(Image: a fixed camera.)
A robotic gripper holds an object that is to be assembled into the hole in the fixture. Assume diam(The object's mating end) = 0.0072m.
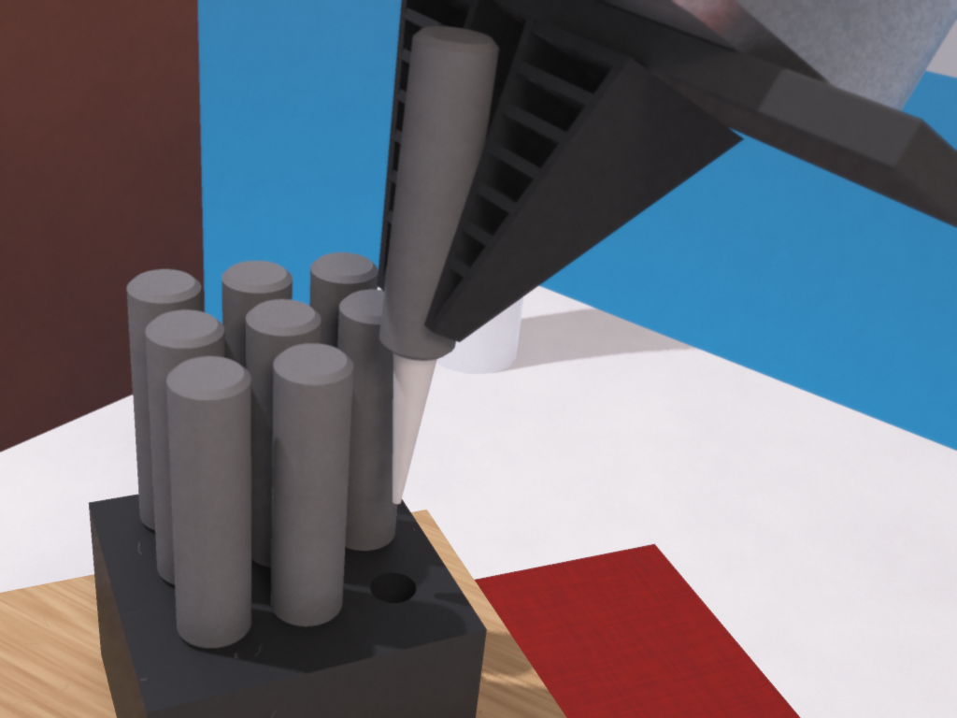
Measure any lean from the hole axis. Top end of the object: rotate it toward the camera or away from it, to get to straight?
Toward
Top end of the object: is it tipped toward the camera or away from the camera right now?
away
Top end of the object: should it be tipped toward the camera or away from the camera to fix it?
toward
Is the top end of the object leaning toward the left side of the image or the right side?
Right side
